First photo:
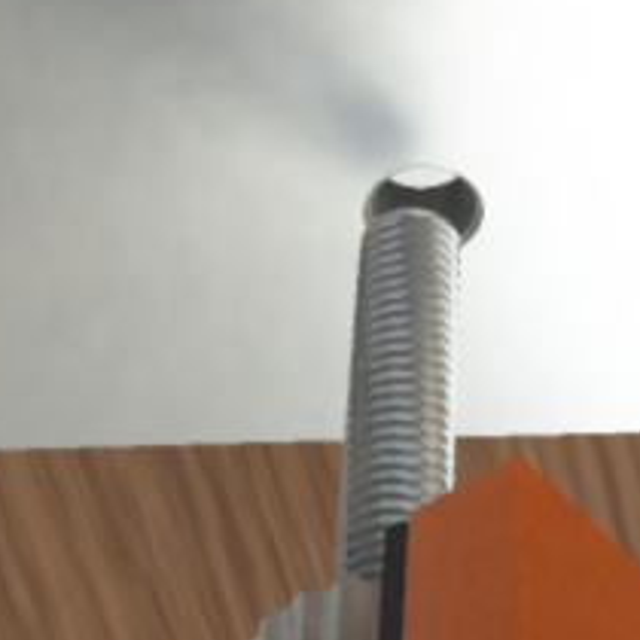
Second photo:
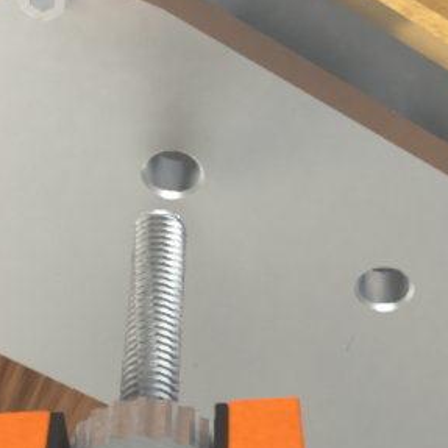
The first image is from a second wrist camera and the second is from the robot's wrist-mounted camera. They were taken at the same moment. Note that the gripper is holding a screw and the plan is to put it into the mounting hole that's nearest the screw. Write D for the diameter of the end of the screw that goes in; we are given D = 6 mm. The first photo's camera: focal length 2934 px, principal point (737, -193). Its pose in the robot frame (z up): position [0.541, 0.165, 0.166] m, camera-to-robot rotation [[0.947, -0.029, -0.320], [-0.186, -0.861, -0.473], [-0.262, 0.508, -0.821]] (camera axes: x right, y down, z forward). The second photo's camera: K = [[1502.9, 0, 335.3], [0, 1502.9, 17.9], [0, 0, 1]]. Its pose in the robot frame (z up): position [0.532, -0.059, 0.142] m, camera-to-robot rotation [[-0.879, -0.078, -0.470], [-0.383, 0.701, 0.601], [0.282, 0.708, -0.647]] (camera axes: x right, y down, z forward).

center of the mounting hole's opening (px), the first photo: (423, 212)
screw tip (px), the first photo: (410, 243)
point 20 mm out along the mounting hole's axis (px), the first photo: (427, 453)
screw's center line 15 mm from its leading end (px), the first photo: (399, 435)
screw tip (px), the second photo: (160, 227)
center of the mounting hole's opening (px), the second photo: (172, 174)
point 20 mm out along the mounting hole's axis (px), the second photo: (154, 300)
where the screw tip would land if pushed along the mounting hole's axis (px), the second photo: (165, 192)
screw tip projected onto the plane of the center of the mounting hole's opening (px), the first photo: (409, 176)
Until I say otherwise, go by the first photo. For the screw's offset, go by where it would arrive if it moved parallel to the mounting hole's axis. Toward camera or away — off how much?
3 mm toward the camera.
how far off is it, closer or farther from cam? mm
closer, 3 mm
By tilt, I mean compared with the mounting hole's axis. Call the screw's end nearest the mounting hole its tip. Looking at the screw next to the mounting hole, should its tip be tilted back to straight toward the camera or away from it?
Its tip should be tilted back away from the camera.
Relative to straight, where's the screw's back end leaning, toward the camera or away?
It's leaning away from the camera.
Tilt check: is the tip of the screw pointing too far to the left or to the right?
right
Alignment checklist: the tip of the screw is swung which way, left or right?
right
